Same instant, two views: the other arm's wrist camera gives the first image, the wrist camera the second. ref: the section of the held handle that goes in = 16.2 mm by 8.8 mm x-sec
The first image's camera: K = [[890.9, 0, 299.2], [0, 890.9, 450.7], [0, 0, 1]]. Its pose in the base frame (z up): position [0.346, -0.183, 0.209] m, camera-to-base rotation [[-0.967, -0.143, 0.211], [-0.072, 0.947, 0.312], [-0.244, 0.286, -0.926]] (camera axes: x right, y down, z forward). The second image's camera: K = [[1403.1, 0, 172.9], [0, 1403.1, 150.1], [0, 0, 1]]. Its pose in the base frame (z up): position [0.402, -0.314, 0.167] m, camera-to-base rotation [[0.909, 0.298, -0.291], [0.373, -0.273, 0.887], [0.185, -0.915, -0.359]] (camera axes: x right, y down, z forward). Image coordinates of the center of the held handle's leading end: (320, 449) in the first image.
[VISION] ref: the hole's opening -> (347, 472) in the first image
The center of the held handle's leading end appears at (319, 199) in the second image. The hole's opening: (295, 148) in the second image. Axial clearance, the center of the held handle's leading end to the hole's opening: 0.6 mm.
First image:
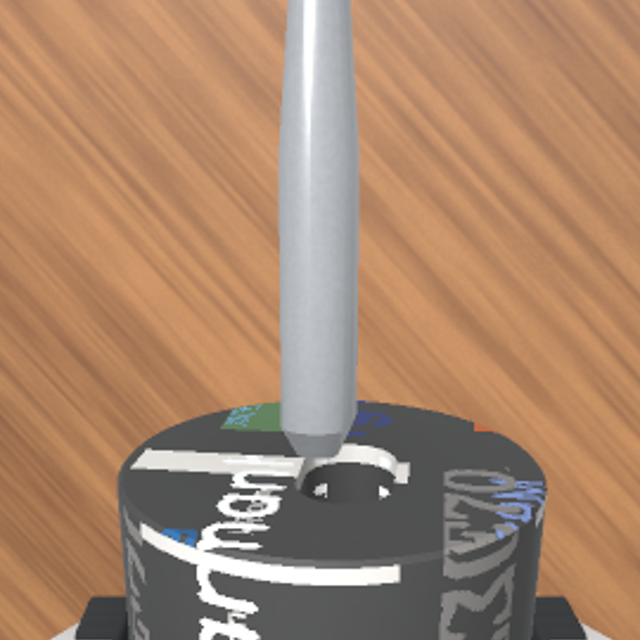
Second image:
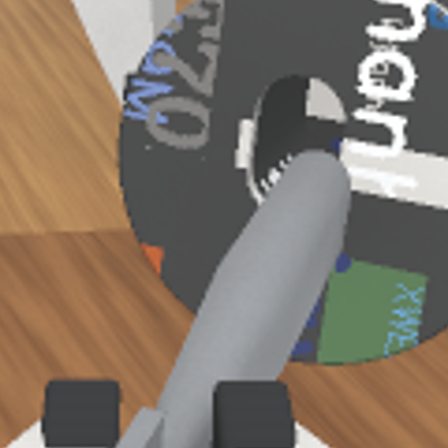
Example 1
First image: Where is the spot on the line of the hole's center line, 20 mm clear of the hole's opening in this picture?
(350, 313)
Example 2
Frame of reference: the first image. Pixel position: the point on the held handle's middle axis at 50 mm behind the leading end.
(320, 33)
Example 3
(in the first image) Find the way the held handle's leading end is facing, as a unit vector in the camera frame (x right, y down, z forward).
[0.01, 0.96, 0.27]
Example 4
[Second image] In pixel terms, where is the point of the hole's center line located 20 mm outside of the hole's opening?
(256, 187)
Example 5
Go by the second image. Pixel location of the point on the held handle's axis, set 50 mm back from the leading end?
(214, 381)
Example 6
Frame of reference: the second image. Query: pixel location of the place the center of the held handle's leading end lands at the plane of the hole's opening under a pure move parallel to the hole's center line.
(320, 198)
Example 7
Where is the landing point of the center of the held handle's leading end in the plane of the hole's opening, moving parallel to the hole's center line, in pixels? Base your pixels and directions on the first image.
(320, 453)
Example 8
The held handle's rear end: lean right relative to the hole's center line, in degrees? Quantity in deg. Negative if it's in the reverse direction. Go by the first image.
0
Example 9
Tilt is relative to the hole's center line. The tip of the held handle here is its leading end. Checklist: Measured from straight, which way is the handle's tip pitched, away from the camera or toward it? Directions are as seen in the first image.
The tip is pitched 6° toward the camera.
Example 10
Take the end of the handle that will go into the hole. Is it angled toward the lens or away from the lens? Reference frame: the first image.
Toward the lens
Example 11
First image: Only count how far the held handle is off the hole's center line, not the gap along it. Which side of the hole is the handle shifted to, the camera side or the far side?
The far side, 6.3 mm.
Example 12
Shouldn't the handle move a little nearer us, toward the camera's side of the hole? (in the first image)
Yes
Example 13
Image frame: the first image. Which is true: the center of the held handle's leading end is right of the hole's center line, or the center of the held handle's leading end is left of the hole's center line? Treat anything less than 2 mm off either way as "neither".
left
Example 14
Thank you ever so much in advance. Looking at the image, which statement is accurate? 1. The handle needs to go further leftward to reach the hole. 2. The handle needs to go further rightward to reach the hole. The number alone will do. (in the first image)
2
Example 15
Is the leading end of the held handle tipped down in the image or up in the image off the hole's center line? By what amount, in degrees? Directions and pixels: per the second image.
up, 6°
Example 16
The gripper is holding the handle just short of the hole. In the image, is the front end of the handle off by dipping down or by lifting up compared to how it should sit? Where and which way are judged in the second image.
up
